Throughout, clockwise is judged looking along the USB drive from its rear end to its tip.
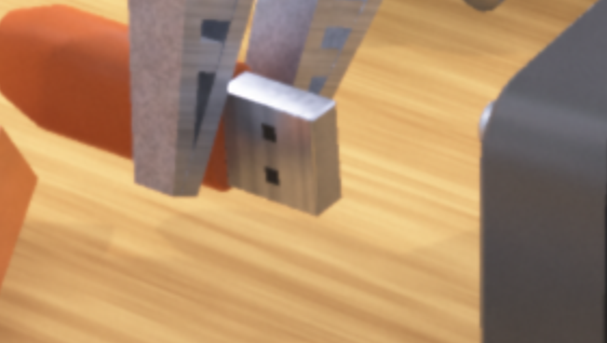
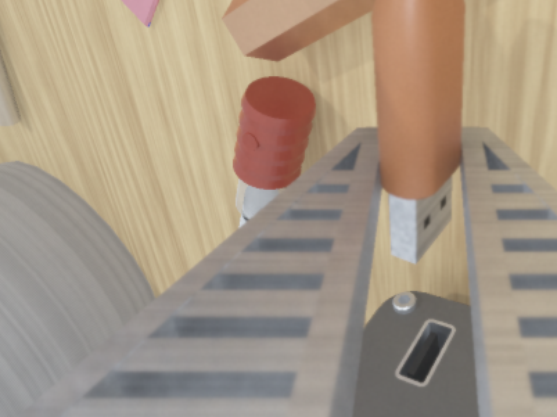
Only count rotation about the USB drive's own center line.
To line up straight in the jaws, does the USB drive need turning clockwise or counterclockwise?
Counterclockwise
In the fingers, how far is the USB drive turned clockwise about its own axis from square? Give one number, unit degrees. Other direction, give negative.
28
